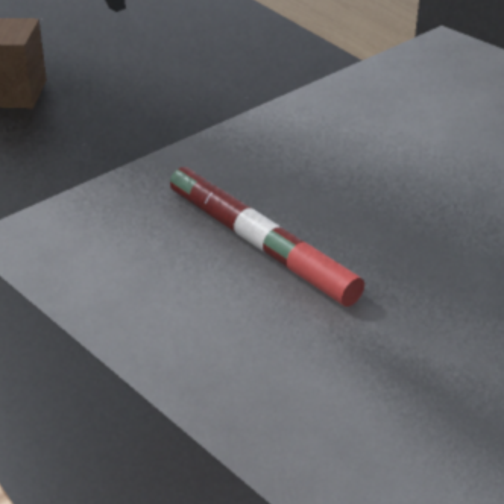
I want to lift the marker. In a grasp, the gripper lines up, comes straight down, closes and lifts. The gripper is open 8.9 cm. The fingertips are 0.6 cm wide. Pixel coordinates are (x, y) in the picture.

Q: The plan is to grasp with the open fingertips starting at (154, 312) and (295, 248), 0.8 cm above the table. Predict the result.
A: A finger hits the marker on the way in.
